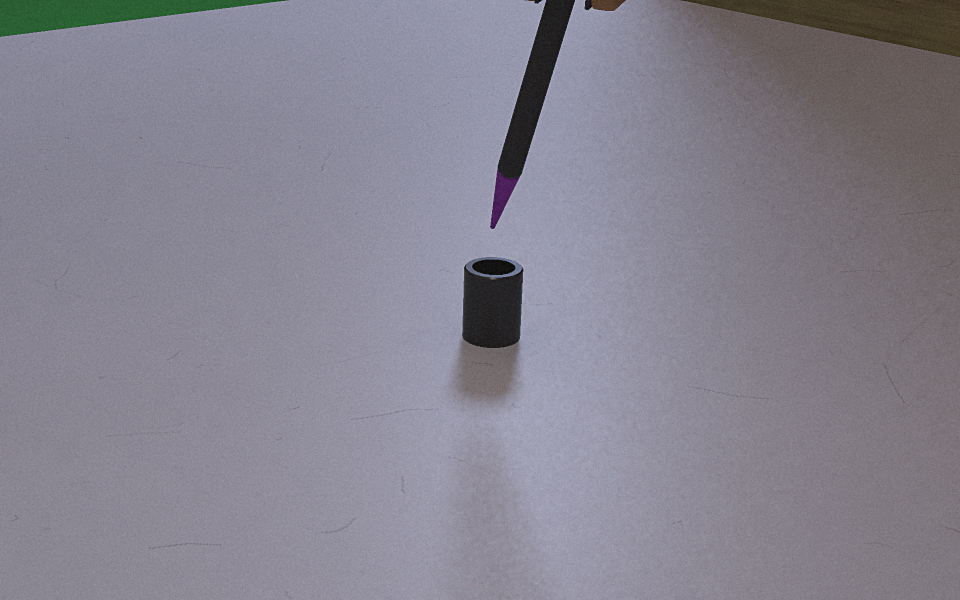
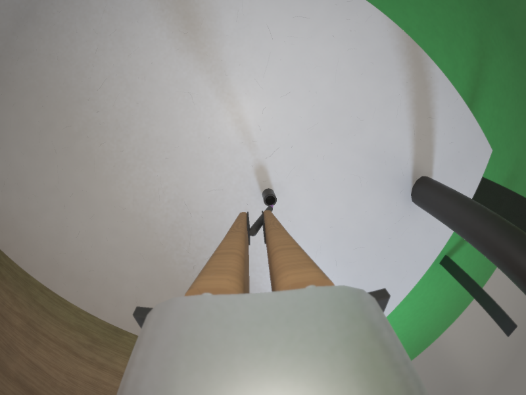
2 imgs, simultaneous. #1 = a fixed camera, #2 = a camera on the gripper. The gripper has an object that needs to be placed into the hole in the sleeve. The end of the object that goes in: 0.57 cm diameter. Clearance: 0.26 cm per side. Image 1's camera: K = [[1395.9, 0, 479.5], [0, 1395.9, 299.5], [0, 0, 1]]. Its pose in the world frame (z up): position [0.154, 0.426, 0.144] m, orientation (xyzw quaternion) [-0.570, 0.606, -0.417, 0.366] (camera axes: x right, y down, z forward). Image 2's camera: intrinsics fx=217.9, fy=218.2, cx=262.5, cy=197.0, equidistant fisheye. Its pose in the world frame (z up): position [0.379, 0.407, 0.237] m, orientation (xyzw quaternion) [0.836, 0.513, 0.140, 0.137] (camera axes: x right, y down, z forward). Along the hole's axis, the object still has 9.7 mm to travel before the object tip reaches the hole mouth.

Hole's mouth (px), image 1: (493, 267)
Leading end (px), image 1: (492, 227)
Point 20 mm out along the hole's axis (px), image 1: (496, 190)
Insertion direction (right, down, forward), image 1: [-0.03, 0.92, 0.38]
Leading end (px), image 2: (272, 205)
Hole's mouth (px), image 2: (270, 200)
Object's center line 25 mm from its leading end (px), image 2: (268, 210)
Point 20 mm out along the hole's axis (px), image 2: (272, 208)
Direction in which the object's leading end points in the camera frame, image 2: [0.20, -0.18, 0.96]
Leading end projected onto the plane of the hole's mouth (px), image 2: (271, 201)
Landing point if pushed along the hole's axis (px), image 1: (490, 264)

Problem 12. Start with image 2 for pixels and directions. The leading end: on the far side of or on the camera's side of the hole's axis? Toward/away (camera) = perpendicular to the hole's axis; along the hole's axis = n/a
Far side

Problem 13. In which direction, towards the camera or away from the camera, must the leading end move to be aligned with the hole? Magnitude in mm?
1.8 mm towards

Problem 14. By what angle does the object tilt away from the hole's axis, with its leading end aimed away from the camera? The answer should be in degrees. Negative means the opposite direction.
16

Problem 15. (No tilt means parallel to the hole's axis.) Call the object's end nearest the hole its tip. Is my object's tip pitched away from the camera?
Yes.

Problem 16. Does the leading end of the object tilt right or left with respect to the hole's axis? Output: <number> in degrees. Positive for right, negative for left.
13

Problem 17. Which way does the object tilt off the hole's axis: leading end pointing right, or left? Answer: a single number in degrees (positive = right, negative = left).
13
